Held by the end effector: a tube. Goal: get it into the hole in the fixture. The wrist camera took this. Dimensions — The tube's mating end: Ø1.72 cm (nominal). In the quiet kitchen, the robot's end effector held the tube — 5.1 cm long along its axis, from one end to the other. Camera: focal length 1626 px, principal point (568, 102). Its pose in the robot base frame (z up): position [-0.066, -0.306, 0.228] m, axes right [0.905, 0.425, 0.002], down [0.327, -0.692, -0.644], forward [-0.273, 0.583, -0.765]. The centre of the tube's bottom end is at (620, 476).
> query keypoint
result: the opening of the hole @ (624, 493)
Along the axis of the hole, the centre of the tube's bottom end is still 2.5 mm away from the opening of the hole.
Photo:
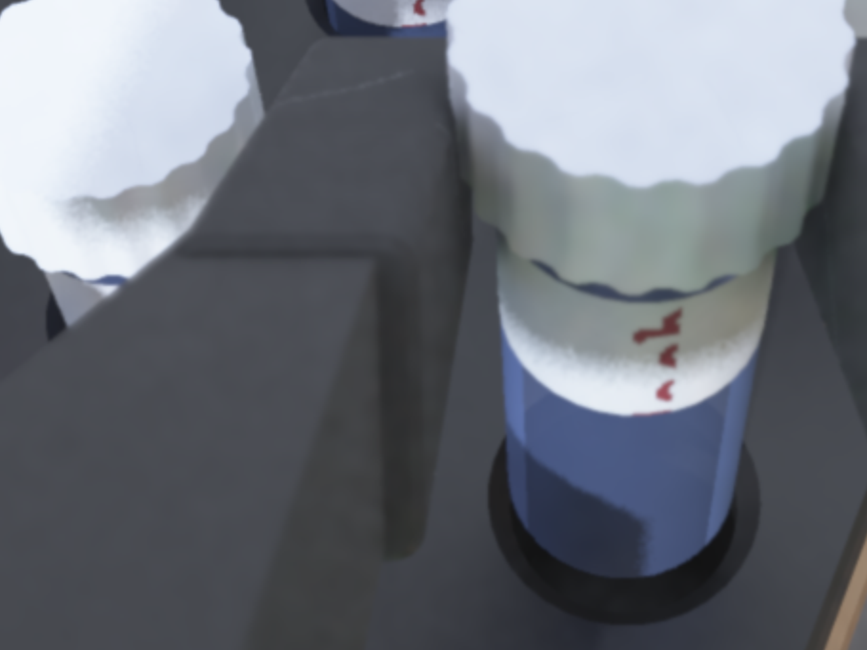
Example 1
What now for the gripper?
It's lined up and straight, so guide it straight in.
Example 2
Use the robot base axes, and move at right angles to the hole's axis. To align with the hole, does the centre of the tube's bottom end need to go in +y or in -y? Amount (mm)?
0 mm
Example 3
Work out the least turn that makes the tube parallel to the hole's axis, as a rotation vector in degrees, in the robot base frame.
[0, 0, 0]
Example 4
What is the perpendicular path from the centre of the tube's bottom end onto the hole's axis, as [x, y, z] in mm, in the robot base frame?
[0.3, 0.0, 0.0]
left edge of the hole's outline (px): (510, 485)
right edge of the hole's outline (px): (738, 501)
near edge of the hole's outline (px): (617, 603)
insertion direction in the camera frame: [0.00, 0.64, 0.77]
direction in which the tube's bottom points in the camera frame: [-0.01, 0.64, 0.76]
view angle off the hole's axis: 27°
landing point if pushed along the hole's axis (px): (620, 492)
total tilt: 0°
